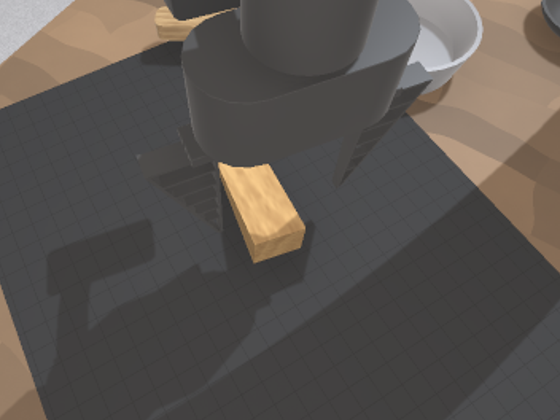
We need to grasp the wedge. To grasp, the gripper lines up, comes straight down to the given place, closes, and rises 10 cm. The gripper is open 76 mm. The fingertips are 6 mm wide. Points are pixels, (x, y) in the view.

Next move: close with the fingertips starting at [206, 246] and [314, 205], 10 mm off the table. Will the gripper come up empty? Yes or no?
No
